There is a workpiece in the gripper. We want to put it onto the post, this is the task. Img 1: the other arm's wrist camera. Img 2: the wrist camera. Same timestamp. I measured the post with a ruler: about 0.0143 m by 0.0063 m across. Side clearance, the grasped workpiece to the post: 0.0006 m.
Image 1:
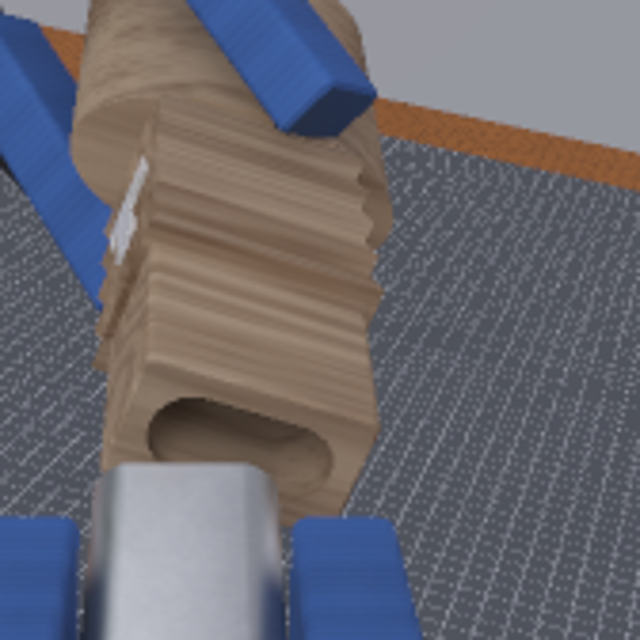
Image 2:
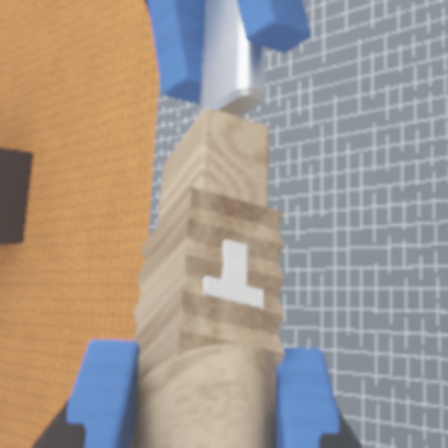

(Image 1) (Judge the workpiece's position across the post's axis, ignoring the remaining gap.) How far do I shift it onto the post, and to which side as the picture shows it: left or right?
4.3 mm to the left
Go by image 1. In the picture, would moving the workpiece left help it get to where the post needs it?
Yes
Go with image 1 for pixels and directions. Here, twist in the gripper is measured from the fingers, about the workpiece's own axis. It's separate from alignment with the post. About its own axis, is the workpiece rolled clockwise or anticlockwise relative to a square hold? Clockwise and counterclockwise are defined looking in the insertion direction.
Clockwise
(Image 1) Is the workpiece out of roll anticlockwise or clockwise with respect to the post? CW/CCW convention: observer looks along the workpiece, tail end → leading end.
Anticlockwise
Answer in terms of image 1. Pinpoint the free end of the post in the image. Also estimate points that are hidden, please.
(185, 489)
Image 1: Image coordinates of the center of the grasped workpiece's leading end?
(240, 450)
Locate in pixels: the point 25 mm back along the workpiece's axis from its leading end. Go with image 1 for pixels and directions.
(235, 276)
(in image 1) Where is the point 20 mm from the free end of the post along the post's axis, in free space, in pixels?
(188, 339)
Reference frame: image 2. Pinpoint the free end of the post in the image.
(231, 111)
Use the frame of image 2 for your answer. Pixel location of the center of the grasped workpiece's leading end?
(214, 145)
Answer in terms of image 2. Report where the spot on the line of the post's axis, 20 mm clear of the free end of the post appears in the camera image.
(228, 212)
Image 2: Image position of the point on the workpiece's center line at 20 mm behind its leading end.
(208, 249)
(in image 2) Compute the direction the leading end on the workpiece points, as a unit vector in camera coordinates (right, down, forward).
[0.04, -0.71, 0.70]
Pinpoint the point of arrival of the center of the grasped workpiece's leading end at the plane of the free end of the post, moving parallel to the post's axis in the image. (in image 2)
(215, 122)
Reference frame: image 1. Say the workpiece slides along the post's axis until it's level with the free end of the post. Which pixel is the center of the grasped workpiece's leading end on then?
(241, 491)
